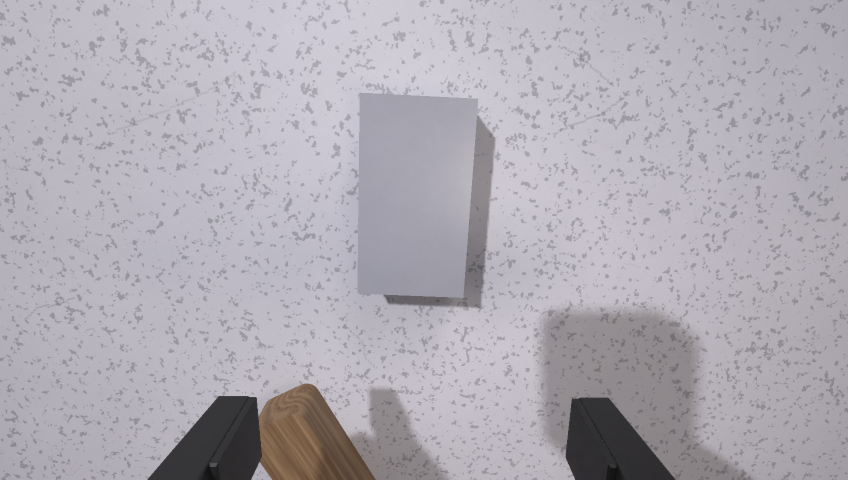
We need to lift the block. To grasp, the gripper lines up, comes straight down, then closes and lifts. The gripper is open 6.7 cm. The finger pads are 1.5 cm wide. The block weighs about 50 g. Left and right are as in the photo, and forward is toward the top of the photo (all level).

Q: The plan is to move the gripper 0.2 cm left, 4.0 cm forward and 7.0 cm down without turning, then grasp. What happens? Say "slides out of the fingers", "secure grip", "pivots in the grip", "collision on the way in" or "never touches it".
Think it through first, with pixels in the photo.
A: Open fingertips: (310, 193) and (505, 195)
Their height above the table: 0.7 cm
Way in: clear.
The fingers overlap it by 1.9 cm from their tips.
Width at the pads: 3.3 cm
Once gripped, the pads press on it head-on.
Weight: about 50 g
Center of mass: (414, 194), 0.1 cm horizontally from the middle of where it's gripped
The pads can hold that.
Answer: secure grip
